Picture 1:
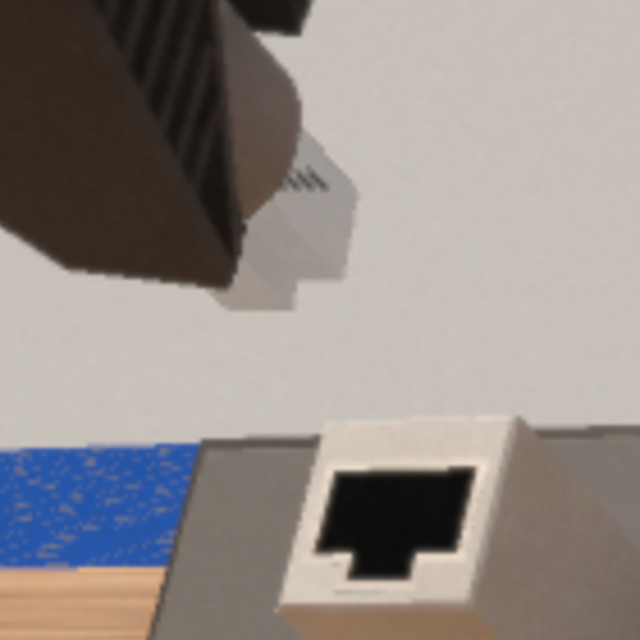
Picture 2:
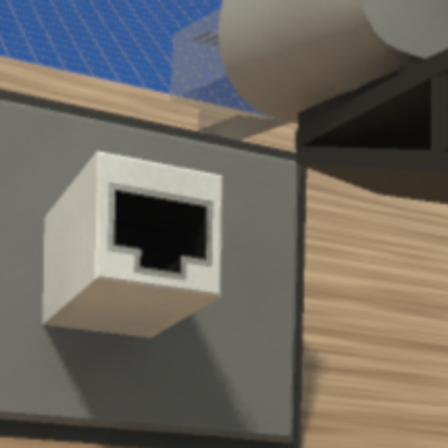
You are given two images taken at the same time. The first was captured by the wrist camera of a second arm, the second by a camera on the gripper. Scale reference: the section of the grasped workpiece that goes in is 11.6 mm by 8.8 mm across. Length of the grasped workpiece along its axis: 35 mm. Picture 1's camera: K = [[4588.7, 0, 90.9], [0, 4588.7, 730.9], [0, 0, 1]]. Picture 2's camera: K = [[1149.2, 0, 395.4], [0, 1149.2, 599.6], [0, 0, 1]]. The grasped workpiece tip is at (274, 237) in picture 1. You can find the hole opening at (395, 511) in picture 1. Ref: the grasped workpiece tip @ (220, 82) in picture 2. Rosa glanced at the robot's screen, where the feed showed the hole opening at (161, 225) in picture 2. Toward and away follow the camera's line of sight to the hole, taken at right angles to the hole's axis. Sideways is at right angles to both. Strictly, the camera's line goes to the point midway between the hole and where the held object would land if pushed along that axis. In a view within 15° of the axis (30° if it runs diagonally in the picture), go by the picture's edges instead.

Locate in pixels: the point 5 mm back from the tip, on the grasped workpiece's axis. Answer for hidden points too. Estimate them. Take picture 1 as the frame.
(247, 207)

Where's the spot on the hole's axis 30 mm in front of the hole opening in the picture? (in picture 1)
(192, 300)

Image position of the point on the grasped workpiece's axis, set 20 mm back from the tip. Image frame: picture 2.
(319, 38)

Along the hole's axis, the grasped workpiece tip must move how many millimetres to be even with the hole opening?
22.2 mm

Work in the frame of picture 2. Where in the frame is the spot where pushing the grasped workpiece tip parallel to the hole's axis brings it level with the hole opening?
(159, 147)

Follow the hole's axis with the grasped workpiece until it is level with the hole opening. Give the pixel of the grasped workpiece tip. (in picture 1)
(419, 394)

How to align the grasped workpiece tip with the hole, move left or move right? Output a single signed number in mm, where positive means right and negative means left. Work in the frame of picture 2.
0.2

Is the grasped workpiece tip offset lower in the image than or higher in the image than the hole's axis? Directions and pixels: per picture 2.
Higher

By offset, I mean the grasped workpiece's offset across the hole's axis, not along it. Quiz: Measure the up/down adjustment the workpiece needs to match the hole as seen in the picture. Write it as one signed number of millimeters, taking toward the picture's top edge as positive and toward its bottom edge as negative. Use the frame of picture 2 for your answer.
-9.5 mm

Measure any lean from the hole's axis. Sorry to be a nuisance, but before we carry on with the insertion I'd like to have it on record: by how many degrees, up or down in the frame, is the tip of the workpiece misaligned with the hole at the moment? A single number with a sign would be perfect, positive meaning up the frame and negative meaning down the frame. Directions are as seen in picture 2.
+7°

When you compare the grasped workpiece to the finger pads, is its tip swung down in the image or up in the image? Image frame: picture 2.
Up

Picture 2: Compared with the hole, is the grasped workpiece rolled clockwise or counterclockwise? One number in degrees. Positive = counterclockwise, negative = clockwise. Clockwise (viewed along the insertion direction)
1

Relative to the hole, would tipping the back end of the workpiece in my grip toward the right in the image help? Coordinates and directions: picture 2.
No

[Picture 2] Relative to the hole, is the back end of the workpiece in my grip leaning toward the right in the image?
Yes

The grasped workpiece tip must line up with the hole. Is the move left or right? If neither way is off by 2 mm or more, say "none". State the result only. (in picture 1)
Left
